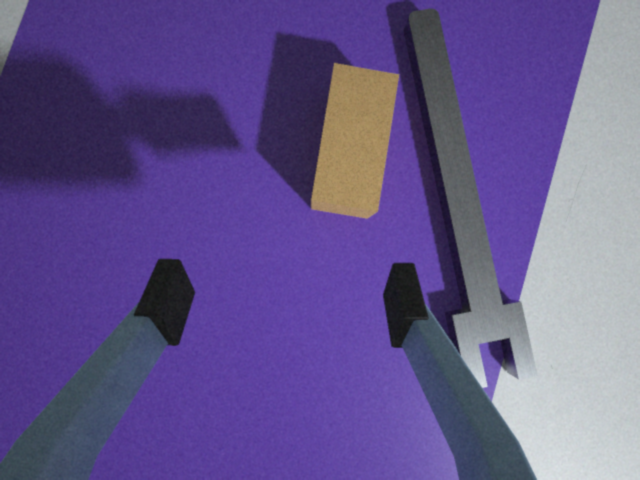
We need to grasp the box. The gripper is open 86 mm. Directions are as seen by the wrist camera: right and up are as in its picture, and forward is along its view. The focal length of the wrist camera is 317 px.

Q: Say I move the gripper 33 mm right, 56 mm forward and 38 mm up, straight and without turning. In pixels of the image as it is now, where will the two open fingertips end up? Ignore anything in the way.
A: (281, 203) and (421, 206)

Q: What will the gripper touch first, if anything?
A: Nothing

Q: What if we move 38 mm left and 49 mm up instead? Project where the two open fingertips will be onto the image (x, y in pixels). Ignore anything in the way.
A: (101, 162) and (300, 167)

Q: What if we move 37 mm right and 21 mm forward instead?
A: (279, 271) and (450, 274)

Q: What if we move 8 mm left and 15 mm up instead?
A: (171, 241) and (369, 244)

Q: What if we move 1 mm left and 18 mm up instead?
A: (185, 234) and (383, 237)

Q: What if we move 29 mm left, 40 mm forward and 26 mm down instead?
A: (166, 315) and (320, 317)

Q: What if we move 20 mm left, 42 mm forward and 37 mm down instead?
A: (184, 333) and (336, 335)

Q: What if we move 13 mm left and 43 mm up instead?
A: (158, 176) and (356, 181)

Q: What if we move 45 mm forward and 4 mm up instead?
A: (221, 259) and (370, 262)
